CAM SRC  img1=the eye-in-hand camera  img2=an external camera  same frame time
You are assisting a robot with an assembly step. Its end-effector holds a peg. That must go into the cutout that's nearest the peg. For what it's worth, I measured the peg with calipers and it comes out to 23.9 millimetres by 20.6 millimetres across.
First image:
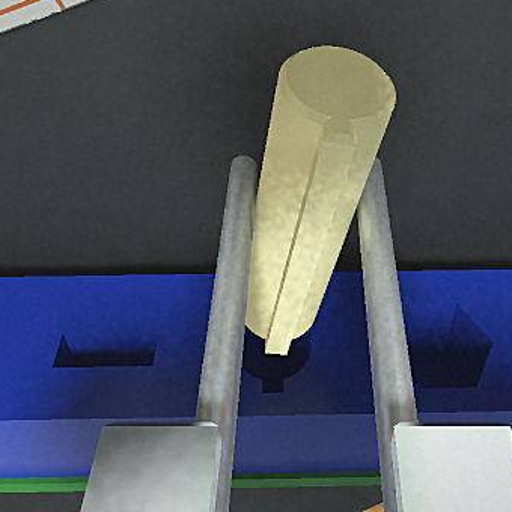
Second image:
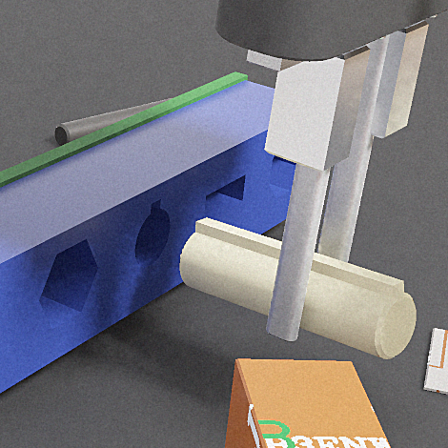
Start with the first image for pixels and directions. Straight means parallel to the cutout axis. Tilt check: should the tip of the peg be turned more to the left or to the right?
right
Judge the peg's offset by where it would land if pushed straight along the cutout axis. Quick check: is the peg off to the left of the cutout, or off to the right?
It's off to the right.
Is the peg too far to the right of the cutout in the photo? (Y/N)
Y
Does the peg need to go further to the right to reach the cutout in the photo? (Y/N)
N
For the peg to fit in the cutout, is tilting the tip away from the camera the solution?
No
